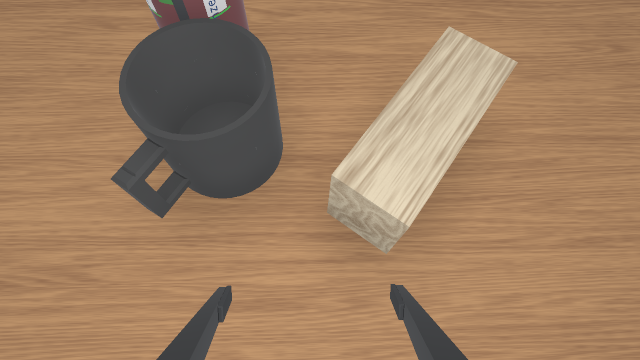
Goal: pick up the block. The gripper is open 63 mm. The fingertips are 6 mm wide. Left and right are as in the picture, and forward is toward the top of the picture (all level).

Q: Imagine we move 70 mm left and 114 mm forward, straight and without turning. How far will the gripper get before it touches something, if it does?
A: All the way

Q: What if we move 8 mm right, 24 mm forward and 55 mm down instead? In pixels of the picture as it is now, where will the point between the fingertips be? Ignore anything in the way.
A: (325, 259)

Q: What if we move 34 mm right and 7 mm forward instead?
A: (395, 274)

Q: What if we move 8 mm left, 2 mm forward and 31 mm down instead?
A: (294, 294)
